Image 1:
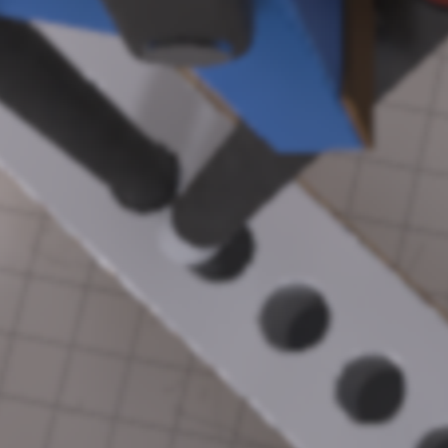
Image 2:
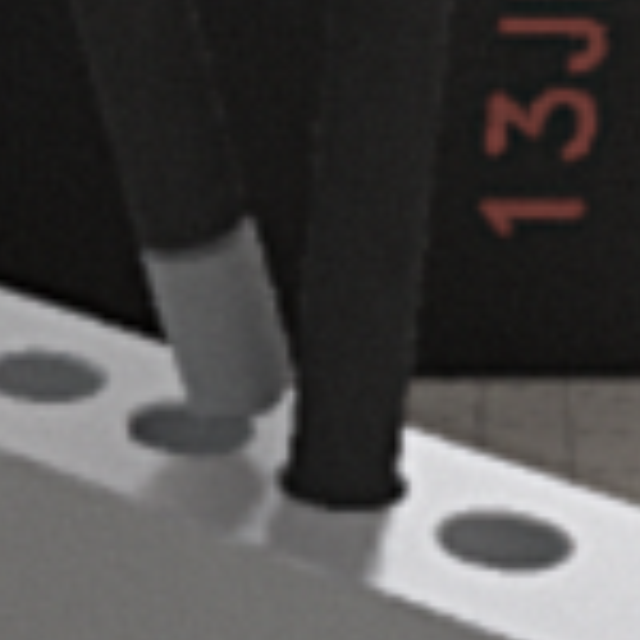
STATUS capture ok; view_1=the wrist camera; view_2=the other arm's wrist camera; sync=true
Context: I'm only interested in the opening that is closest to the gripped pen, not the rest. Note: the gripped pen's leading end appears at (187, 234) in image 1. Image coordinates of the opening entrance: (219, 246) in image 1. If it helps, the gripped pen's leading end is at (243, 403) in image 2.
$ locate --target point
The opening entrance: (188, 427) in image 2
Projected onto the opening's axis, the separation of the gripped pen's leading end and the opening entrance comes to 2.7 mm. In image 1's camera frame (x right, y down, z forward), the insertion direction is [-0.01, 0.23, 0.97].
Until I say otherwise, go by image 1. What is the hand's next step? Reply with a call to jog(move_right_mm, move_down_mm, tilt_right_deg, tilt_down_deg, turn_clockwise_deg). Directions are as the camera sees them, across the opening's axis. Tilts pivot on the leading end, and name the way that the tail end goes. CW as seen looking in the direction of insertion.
jog(3.8, 1.2, -19, 0, 0)
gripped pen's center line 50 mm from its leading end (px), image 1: (252, 166)
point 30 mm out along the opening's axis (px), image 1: (175, 208)
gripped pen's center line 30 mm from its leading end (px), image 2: (141, 36)
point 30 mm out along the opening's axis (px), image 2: (218, 47)
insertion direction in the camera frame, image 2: [-0.05, 0.89, 0.45]
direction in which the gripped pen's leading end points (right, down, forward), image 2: [0.27, 0.85, 0.46]
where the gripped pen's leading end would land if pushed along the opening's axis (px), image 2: (241, 435)
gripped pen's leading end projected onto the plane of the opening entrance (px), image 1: (191, 237)
